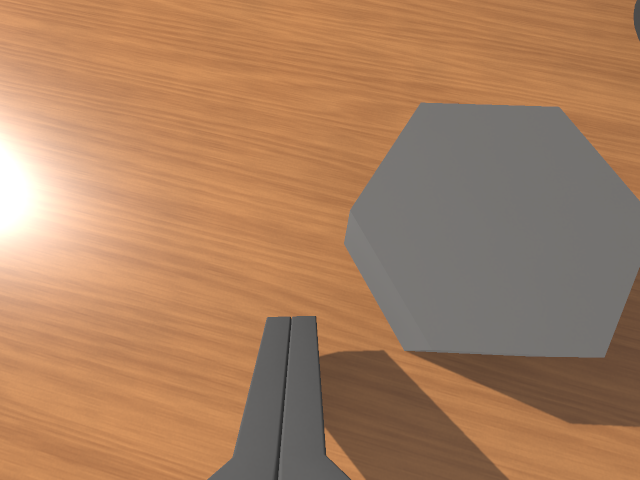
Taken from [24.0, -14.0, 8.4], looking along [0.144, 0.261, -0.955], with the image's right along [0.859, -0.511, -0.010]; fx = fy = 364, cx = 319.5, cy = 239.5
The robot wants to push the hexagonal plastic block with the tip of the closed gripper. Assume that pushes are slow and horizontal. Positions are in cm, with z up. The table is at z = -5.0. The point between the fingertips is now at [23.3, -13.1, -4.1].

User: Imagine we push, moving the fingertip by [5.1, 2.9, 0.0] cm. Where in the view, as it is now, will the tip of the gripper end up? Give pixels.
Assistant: [374, 201]

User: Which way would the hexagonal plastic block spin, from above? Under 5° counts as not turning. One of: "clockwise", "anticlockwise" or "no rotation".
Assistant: clockwise
